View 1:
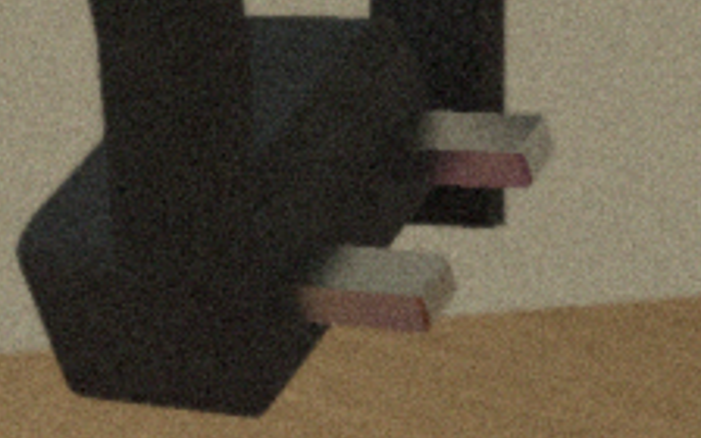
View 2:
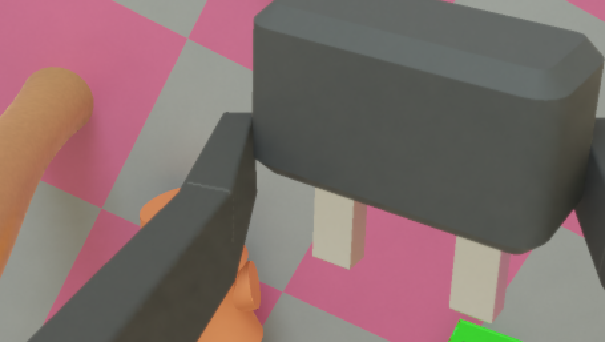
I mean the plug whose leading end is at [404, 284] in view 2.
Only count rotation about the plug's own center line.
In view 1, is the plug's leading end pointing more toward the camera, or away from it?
Toward

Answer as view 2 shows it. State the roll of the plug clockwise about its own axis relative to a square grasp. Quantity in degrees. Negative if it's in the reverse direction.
29.5

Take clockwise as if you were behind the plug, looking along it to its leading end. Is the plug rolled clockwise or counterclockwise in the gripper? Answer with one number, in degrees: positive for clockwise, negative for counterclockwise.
29.5
